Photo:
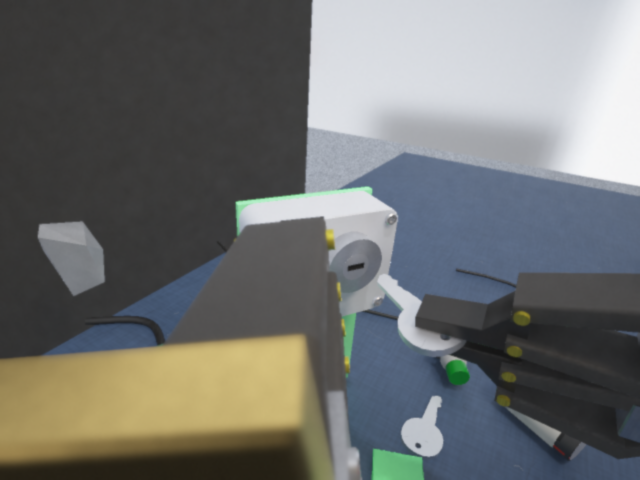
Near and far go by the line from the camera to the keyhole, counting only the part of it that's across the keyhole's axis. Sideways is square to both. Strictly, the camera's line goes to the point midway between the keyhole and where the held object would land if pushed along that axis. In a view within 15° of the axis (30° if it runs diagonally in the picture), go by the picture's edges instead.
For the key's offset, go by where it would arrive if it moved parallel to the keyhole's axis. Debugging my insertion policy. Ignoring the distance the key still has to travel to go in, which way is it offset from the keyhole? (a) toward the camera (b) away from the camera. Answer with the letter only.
b
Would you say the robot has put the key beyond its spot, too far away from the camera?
Yes
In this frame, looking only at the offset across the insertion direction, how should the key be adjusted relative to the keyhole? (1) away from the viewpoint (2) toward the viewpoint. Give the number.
2
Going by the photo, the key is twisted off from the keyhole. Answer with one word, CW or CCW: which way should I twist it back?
CW
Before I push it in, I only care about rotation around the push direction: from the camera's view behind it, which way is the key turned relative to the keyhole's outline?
Counterclockwise
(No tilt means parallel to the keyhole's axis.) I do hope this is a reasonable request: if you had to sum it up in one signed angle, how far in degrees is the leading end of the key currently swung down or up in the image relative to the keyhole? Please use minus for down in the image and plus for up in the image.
+2°
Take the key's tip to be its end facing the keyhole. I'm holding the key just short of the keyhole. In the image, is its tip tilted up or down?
Up
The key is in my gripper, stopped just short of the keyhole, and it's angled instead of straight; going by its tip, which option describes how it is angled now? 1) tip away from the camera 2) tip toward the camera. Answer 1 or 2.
1
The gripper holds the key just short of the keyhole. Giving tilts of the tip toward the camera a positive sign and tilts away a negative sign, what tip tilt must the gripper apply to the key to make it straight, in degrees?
+2°
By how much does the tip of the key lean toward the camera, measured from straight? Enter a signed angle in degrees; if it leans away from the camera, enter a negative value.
-2°
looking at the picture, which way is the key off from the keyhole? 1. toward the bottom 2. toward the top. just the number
2
